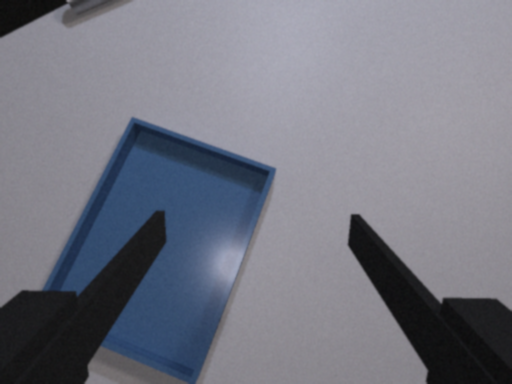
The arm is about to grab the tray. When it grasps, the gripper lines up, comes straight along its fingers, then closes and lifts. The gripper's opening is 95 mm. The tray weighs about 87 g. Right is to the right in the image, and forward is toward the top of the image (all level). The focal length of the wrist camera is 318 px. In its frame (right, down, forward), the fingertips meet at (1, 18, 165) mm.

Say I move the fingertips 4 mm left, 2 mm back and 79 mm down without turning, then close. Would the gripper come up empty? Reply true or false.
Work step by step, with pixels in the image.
Open fingertips: (188, 243) and (313, 245)
Their height above the table: 12 mm
Way in: clear.
The fingers overlap it by 13 mm from their tips.
Width at the pads: 11 mm
Once gripped, the pads press on it head-on.
Weight: about 87 g
Center of mass: (165, 239)
The pads can hold that.
Answer: false

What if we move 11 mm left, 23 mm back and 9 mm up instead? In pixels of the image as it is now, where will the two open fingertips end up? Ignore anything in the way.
(134, 270) and (334, 274)

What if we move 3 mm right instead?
(171, 225) and (354, 228)

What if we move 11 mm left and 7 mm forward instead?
(146, 212) and (326, 215)

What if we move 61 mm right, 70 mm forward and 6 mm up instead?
(282, 98) and (452, 101)

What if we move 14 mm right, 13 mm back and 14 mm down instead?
(196, 252) and (367, 255)

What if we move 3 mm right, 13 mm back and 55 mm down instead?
(190, 255) and (330, 258)

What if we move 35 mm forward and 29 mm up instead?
(154, 139) and (361, 143)
